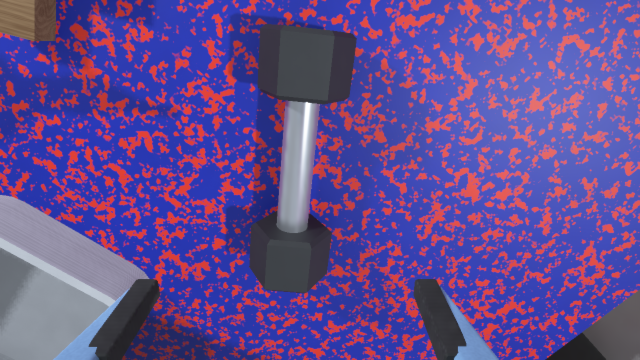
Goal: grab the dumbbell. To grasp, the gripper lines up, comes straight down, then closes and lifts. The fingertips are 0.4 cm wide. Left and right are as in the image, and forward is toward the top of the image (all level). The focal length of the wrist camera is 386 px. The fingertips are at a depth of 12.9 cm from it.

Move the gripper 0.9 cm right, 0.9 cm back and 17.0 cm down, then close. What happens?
It's held firmly, and lifts cleanly.

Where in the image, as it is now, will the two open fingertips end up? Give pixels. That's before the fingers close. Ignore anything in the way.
[260, 160] and [372, 160]

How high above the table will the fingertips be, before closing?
1.9 cm

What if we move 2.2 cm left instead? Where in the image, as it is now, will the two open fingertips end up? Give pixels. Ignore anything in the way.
[93, 287] and [348, 287]

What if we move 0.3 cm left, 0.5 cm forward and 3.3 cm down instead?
[182, 228] and [389, 228]

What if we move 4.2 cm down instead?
[196, 228] and [391, 228]

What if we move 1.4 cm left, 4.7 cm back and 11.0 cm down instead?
[214, 244] and [346, 244]
